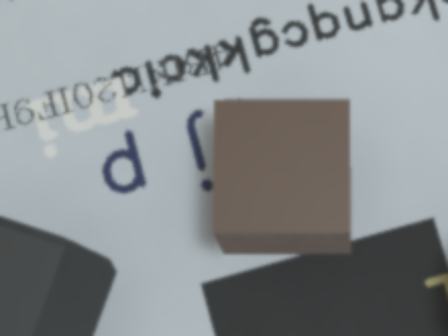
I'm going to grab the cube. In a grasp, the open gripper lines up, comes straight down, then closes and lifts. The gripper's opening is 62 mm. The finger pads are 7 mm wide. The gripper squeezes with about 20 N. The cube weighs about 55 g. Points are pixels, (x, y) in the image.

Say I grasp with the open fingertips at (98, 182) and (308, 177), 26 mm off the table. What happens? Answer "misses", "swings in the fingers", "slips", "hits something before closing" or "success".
hits something before closing
